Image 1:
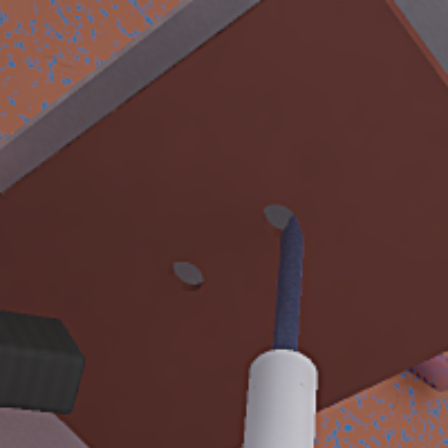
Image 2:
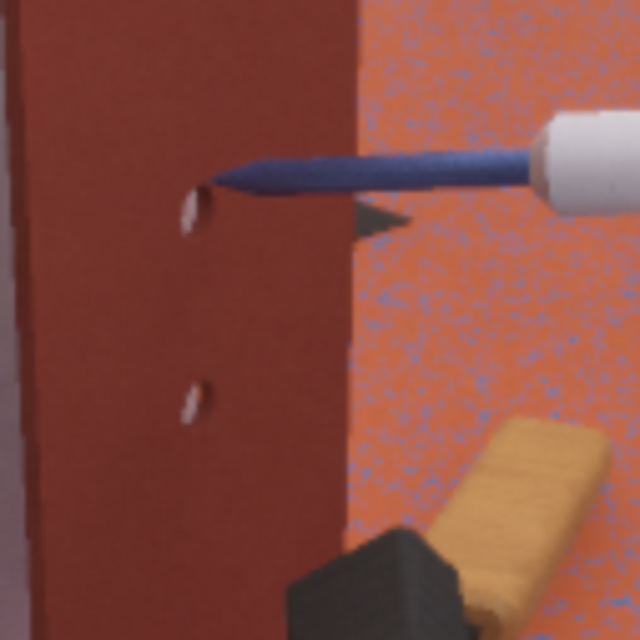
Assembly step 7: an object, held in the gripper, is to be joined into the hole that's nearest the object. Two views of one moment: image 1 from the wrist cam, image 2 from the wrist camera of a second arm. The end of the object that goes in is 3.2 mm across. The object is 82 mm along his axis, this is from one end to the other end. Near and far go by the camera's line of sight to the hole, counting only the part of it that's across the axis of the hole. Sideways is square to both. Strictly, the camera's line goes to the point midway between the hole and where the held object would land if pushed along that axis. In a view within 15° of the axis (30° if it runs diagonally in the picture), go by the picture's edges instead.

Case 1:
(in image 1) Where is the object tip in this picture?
(293, 215)
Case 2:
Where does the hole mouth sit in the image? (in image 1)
(278, 221)
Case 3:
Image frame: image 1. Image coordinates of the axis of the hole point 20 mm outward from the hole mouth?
(234, 309)
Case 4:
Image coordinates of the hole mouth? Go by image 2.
(198, 213)
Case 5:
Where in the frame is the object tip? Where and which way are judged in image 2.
(208, 180)
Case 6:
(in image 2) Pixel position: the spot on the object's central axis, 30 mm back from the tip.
(550, 166)
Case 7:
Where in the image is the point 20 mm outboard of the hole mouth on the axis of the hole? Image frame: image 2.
(400, 253)
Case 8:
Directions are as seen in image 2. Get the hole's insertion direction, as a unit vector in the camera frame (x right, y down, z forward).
[-0.83, -0.23, 0.51]
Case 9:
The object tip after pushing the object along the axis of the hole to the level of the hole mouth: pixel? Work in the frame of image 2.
(198, 178)
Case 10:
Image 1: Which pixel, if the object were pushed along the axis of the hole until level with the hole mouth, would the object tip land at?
(295, 211)
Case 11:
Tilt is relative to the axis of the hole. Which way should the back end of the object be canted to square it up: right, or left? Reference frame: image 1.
It should be canted left.
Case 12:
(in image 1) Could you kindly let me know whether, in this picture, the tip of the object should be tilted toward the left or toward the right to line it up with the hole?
The tip should be tilted toward the right.
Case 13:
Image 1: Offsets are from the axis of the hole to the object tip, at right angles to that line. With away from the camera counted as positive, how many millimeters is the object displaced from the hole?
-2.8 mm
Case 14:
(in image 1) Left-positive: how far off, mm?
-1.5 mm
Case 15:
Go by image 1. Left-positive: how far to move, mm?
1.5 mm
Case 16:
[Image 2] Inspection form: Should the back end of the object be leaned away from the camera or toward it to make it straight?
The back end should be leaned 8° toward the camera.
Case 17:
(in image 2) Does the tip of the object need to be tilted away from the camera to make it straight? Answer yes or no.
yes
